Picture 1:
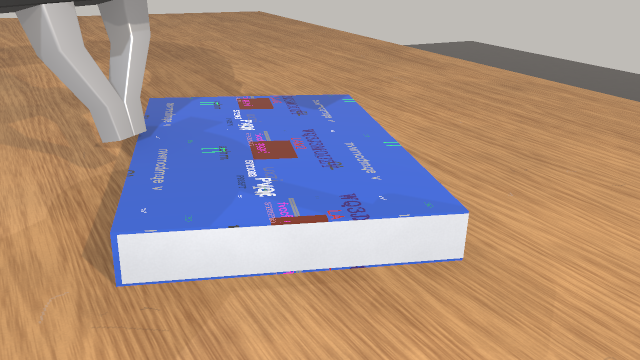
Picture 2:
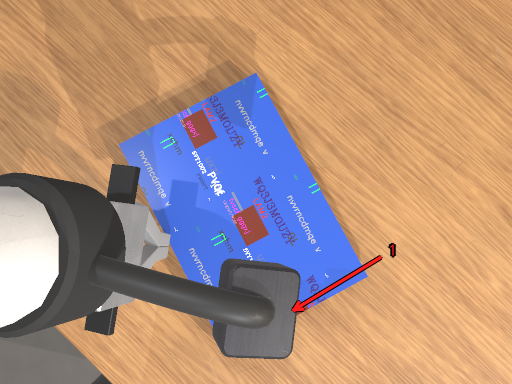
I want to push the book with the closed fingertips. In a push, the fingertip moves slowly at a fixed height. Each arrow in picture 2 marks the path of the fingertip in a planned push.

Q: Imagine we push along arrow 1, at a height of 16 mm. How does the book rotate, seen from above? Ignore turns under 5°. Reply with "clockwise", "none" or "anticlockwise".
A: clockwise
